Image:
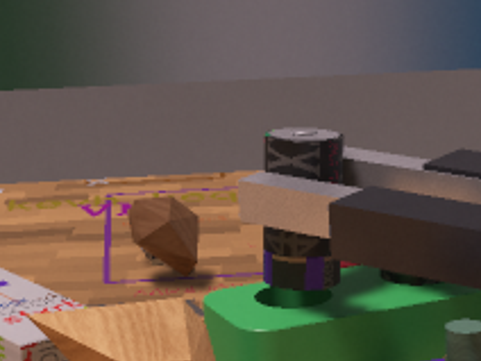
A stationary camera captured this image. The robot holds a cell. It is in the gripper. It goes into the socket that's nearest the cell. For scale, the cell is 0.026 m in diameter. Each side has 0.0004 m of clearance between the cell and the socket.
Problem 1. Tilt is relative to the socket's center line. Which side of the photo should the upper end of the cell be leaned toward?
The left.
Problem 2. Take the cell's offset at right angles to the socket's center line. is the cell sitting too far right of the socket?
yes
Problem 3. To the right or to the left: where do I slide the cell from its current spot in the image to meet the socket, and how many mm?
To the left, 2.9 mm
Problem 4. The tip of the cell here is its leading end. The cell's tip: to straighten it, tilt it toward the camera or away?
Away, by 4°.
